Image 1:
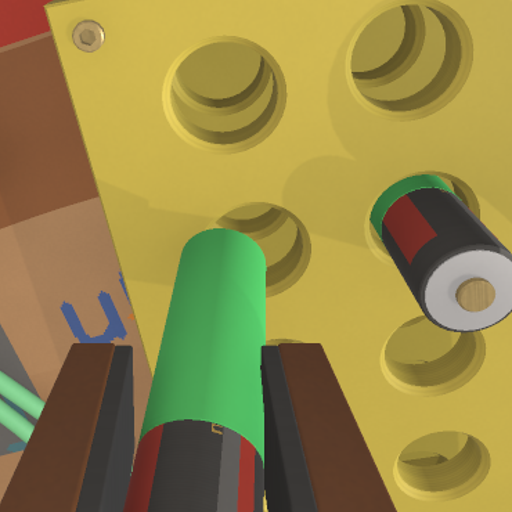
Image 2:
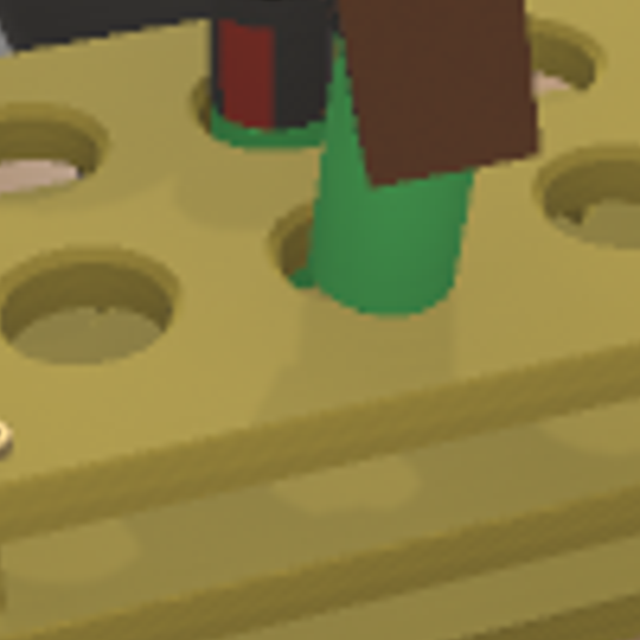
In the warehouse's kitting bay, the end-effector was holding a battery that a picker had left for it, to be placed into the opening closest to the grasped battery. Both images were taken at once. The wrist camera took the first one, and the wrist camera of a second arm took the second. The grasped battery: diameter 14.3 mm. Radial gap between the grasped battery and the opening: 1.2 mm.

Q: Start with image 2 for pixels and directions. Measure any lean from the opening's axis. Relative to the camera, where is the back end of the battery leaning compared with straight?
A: Toward the camera

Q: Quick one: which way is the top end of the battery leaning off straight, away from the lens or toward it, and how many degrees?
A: Toward the lens, 6°

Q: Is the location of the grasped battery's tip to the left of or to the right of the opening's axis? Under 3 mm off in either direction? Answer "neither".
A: neither

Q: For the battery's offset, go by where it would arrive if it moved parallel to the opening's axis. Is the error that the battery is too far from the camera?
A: No

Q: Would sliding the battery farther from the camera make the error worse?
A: No

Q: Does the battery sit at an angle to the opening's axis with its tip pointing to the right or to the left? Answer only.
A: Left

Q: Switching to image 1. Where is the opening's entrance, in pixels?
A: (254, 252)

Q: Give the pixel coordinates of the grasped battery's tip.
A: (223, 261)

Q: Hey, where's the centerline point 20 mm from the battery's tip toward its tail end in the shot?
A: (211, 361)

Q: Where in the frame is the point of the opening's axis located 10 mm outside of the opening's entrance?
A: (261, 290)

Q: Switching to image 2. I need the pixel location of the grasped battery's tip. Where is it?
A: (381, 268)

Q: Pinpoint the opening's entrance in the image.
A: (362, 246)

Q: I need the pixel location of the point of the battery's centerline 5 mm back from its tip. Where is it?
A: (387, 229)

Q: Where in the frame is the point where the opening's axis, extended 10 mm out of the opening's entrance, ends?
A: (363, 161)

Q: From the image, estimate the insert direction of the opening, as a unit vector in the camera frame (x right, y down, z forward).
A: [-0.08, 0.79, 0.61]

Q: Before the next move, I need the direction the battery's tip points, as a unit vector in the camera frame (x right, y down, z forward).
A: [-0.20, 0.71, 0.68]

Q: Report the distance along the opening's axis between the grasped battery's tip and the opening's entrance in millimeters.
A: 1 mm

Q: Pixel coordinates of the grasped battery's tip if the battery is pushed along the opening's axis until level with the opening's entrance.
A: (381, 277)

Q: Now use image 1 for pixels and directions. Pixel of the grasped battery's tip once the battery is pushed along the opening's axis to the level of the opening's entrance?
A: (222, 257)

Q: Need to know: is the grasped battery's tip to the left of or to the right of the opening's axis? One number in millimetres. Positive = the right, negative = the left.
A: -5

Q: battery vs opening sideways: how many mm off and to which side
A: 5 mm, left
